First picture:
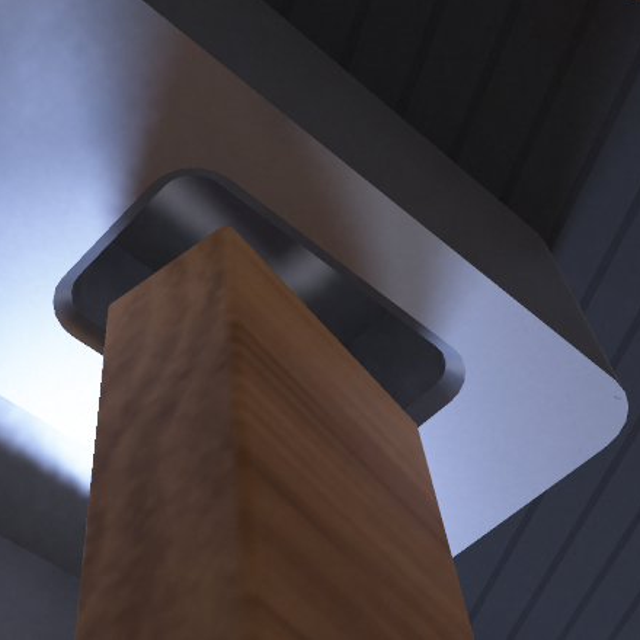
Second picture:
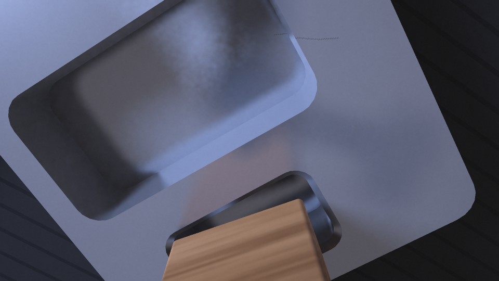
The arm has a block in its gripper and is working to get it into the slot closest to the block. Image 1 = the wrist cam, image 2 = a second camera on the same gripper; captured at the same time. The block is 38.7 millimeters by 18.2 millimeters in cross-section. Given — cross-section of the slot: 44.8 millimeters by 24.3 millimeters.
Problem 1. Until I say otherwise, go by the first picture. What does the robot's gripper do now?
Turn the block 10° counterclockwise, as seen from its rear end. Then guide it straight in.
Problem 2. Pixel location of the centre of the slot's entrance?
(264, 342)
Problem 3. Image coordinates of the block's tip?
(268, 371)
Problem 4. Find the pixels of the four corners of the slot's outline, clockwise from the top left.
(189, 169), (463, 374), (327, 484), (55, 308)
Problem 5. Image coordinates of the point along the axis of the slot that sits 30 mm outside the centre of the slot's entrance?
(286, 528)
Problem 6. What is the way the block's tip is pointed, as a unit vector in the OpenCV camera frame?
[-0.01, -0.53, 0.85]
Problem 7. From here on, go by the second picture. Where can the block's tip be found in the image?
(247, 246)
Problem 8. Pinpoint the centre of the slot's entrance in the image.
(253, 241)
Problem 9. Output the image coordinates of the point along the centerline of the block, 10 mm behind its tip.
(247, 268)
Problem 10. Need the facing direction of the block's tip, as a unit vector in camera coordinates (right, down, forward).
[-0.01, -0.30, 0.95]
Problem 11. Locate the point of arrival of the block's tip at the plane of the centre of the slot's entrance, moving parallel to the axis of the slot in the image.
(247, 240)
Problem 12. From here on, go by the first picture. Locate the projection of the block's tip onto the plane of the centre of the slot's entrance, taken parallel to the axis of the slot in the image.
(266, 354)
